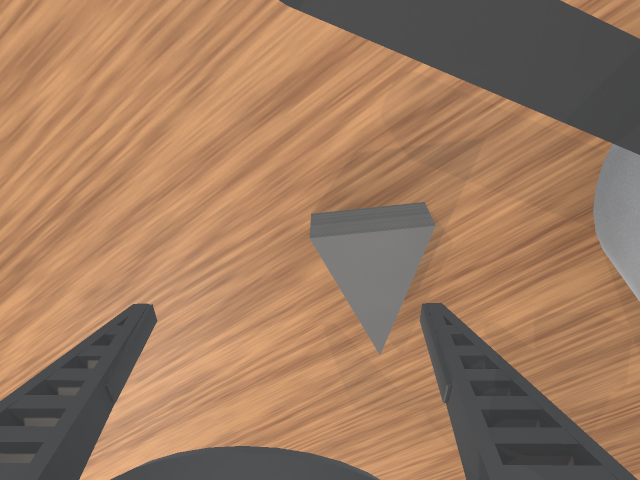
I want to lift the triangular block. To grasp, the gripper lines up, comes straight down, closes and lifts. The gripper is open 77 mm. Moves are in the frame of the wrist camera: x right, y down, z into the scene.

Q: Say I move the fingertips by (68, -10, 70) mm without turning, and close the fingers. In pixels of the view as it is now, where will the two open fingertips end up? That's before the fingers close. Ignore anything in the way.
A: (363, 264) and (531, 264)

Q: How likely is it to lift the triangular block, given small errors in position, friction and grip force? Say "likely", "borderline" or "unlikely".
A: unlikely

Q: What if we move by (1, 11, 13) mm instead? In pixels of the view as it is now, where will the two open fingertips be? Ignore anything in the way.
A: (175, 339) and (414, 339)

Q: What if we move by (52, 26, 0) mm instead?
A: (333, 400) and (601, 401)

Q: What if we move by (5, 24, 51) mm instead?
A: (216, 348) and (402, 348)

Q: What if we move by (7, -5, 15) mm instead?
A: (194, 287) and (430, 286)

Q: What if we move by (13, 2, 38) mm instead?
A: (229, 300) and (431, 299)

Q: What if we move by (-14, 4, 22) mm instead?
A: (140, 313) and (364, 313)

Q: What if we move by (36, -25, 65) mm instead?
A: (292, 231) and (464, 230)

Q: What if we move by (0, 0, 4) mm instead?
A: (160, 310) and (417, 309)
